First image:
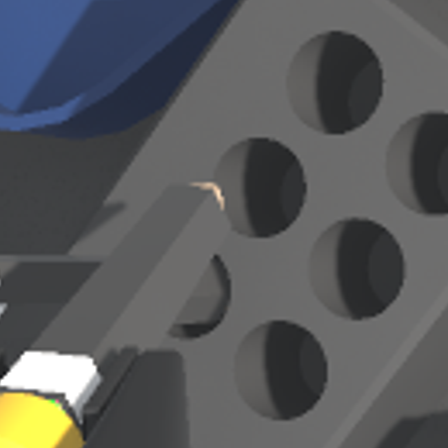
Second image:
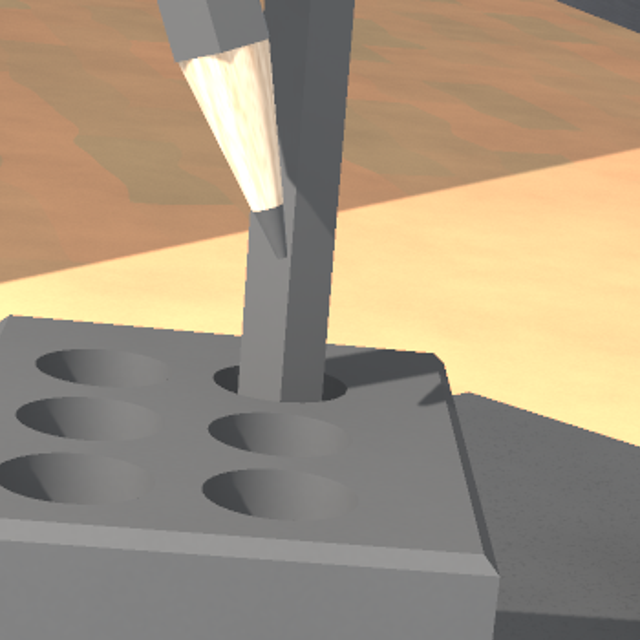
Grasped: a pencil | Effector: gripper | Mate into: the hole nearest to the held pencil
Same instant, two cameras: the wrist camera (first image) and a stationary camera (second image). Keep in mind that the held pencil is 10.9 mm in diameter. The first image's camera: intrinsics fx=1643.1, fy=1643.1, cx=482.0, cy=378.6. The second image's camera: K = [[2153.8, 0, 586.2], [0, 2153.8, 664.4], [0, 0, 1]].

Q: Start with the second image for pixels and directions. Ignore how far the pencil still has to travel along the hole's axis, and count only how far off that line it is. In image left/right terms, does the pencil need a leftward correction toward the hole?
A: No
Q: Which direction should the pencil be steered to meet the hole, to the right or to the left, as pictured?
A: It should be steered to the right.
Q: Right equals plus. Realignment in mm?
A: 1.2 mm
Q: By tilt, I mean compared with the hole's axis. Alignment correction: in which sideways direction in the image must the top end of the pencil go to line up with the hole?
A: Right
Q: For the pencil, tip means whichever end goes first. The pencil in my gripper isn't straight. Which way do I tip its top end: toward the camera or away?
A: Toward the camera.
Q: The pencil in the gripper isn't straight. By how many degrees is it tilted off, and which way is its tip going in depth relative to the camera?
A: 3°, tip toward the camera
